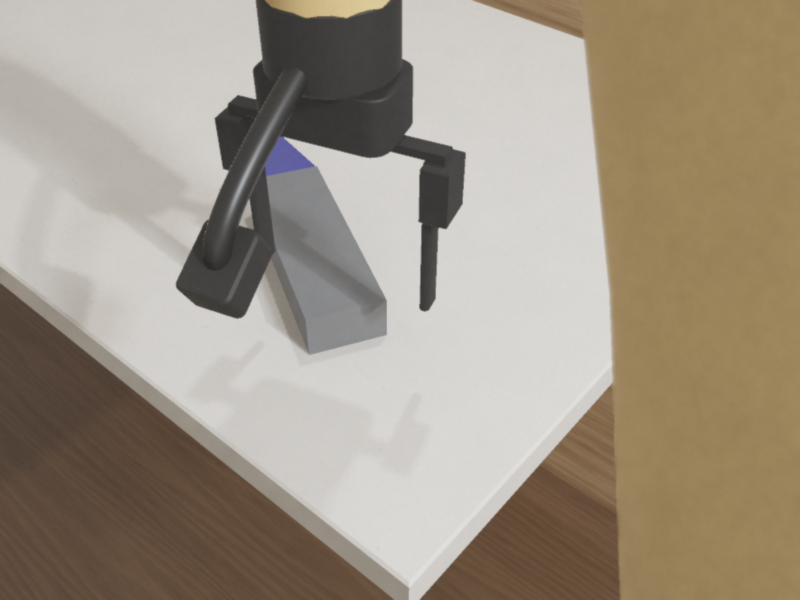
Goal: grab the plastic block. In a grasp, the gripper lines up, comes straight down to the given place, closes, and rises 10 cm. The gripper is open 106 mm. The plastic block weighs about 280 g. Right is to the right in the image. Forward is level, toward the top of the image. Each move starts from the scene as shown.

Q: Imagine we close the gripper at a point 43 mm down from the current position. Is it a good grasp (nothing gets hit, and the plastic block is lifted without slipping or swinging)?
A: No

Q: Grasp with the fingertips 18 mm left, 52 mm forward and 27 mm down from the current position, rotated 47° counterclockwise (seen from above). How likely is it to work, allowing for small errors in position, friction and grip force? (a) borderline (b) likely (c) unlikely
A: c

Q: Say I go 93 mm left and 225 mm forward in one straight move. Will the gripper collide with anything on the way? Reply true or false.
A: false

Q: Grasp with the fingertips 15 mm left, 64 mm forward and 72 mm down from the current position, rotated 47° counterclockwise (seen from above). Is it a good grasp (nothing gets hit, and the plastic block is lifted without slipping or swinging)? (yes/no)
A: no

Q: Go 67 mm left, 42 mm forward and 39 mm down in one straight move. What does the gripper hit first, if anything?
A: The plastic block

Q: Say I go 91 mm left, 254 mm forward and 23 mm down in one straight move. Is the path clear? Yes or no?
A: Yes
